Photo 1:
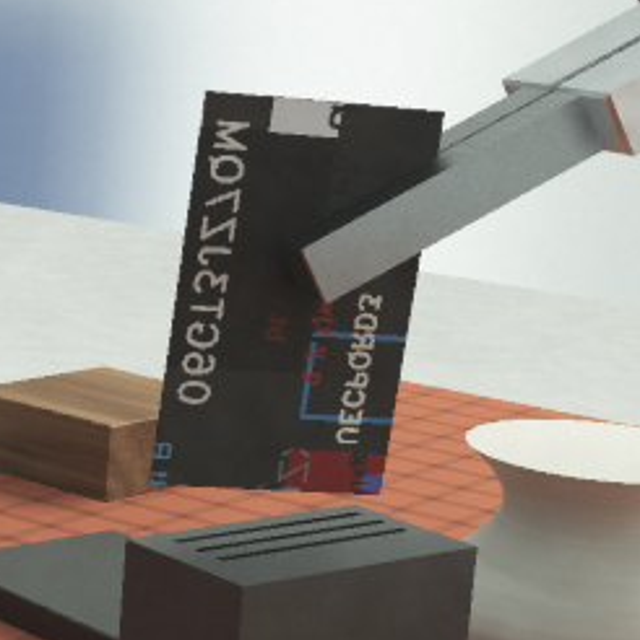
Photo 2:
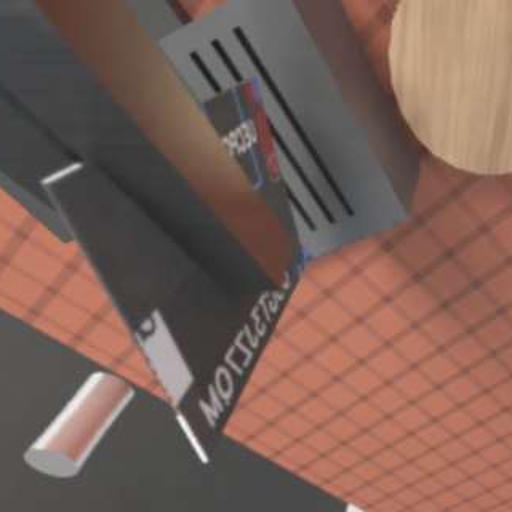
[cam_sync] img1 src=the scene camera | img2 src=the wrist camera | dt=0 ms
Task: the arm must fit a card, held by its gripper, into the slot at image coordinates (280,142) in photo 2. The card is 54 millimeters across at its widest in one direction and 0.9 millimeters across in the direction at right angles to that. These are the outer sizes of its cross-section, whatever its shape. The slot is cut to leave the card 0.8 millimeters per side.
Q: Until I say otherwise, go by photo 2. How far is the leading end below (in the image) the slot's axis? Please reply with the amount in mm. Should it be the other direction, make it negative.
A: 7.7

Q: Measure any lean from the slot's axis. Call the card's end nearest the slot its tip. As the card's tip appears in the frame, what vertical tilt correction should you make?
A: Tip tilted up

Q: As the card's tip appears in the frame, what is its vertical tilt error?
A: Tip tilted down

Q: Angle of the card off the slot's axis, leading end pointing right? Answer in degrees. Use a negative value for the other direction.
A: -2

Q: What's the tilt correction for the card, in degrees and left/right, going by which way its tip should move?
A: 2° right

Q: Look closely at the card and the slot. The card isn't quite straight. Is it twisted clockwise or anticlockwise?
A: clockwise
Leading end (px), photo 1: (265, 489)
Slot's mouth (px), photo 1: (291, 535)
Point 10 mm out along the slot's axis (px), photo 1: (295, 492)
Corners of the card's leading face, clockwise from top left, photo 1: (154, 484), (372, 494), (374, 495), (156, 485)
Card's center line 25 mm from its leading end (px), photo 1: (283, 380)
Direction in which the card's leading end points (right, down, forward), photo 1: [-0.11, 0.96, 0.26]
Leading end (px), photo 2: (282, 182)
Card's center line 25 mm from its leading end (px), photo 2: (257, 213)
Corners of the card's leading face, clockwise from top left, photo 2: (253, 82), (257, 82), (306, 261), (303, 261)
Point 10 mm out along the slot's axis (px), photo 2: (270, 154)
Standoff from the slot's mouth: 11.1 mm
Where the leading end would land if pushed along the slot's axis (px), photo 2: (292, 168)
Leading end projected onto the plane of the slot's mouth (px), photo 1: (261, 538)

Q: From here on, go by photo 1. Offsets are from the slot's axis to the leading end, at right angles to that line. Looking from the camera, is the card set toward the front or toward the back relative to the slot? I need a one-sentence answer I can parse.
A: It is set toward the front.

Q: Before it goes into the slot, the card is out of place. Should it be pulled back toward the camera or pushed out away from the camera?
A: Pushed out
